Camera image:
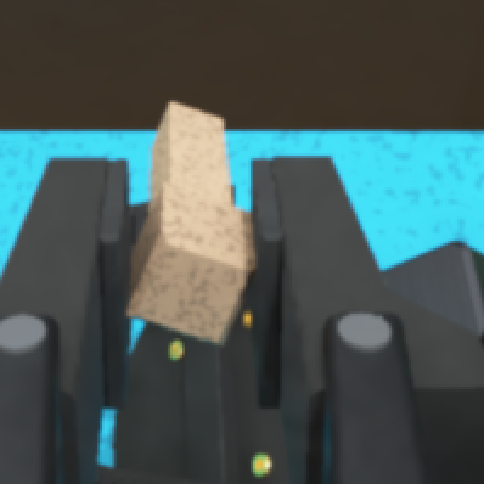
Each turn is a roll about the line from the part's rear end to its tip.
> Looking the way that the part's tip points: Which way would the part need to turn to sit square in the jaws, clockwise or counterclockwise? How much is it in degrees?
22 deg counterclockwise
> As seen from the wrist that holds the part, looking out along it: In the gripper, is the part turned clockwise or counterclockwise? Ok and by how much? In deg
22 deg clockwise
